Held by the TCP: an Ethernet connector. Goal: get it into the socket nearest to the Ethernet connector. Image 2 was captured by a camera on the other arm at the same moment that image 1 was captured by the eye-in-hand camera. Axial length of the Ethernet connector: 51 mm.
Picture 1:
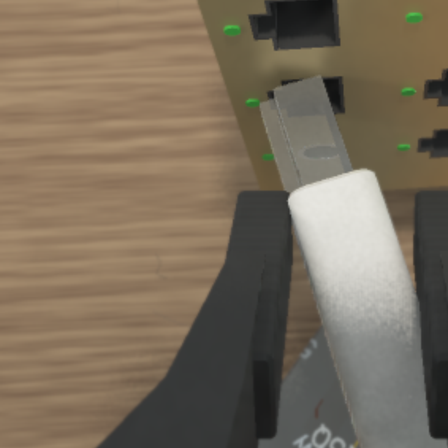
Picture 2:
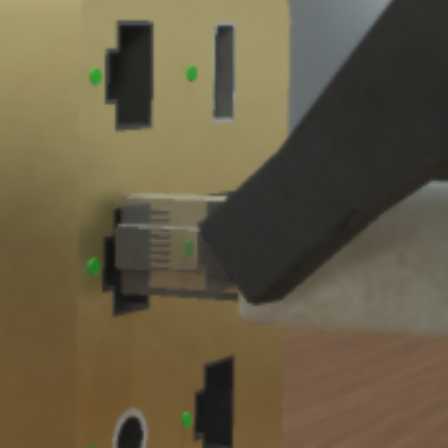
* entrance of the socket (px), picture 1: [314, 97]
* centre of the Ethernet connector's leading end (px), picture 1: [298, 98]
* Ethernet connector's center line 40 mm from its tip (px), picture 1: [391, 384]
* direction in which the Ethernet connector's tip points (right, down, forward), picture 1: [-0.31, -0.87, 0.40]
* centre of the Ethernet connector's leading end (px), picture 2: [129, 242]
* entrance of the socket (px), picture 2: [132, 259]
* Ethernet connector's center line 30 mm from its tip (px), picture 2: [382, 256]
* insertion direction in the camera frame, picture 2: [-0.77, -0.05, 0.63]
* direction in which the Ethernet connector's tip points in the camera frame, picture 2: [-0.90, -0.03, 0.43]
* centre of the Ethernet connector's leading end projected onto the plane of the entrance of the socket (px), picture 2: [123, 241]
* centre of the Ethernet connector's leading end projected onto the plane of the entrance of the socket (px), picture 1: [298, 91]

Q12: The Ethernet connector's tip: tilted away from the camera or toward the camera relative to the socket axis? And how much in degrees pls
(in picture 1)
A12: away, 1°

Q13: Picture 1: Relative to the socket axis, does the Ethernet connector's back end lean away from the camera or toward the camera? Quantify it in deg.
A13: toward, 1°

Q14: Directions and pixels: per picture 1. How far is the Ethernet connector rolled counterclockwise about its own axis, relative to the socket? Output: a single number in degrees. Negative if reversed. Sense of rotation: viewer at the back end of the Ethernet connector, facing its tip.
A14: -1

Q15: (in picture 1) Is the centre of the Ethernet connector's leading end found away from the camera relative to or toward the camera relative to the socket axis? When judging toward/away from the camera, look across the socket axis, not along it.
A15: toward

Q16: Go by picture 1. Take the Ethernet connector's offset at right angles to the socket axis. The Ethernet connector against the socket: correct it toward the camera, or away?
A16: away
